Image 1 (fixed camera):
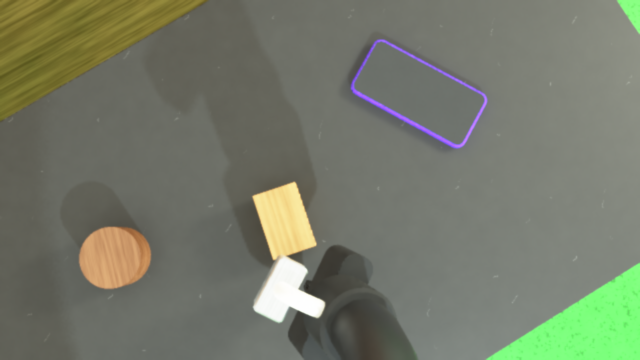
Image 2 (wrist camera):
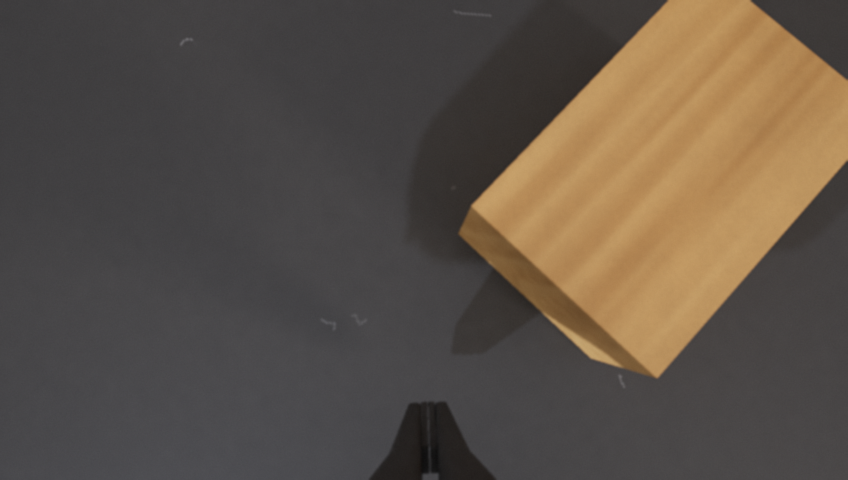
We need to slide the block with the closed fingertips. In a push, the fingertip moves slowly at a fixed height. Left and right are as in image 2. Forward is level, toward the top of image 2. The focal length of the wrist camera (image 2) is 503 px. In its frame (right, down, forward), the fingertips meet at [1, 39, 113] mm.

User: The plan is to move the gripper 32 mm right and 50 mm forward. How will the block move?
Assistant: It slides, and turns clockwise by about 10° (seen from above).

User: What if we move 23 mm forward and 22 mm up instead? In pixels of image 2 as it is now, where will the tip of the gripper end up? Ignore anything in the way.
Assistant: [428, 309]
